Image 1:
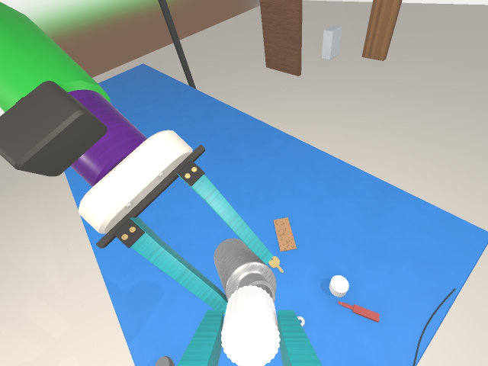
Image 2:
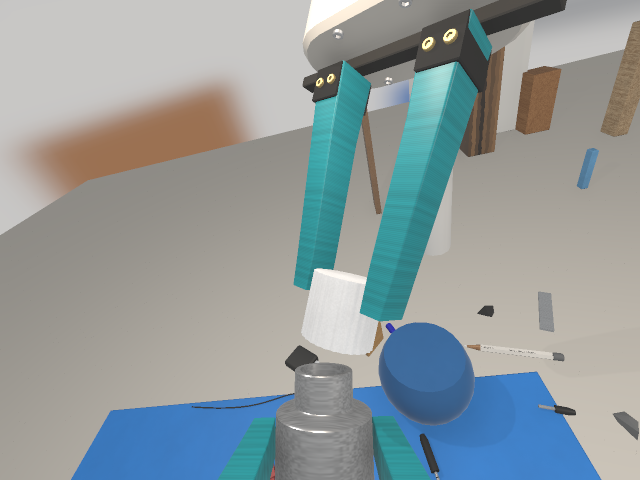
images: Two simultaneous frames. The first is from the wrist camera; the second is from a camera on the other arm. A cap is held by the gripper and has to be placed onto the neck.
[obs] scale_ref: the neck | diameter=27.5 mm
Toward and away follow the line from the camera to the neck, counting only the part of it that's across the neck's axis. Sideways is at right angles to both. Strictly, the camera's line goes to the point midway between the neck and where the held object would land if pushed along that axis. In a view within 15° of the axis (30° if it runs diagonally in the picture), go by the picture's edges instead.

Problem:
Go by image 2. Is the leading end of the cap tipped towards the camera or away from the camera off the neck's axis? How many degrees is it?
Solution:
11 degrees away
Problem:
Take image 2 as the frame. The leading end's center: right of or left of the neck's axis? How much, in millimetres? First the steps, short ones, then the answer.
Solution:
Leading end at (336, 338), neck at (323, 368)
Gap along the axis ≈ 15.0 mm
Pushed straight on, it lands at (337, 373)
Its miss has a component of 13.7 px right
Scale that way ≈ 2.15 px/mm
Offset = 13.7 / 2.15 = 6.4 mm
So: 6.4 mm right
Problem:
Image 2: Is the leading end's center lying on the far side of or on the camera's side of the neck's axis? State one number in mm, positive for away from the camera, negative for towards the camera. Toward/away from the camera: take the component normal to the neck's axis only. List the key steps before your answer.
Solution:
Image 2: leading end at (336, 338), neck at (323, 368)
Image 1: leading end at (250, 309), neck at (258, 298)
Let g be the gap along the axis, d the offset away from image 2's camera, and s the offset to the right in image 2
s ≈ 6.4 mm
In image 2 it looks 12.6 mm out along the axis: 0.97 g + 0.23 d = 12.6
In image 1 it looks 2.0 mm out along the axis: 0.53 g + 0.83 d + 0.2 s = 2.0
Solving: g = 15.1 mm, d = -8.8 mm
So: -8.8
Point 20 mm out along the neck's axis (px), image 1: (267, 313)
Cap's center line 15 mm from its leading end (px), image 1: (250, 323)
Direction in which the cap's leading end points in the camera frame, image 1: [0.04, -0.02, 1.00]
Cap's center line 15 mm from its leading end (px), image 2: (343, 307)
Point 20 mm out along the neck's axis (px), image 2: (323, 325)
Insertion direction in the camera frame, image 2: [0.01, 0.98, -0.18]
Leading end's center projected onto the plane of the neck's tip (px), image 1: (245, 298)
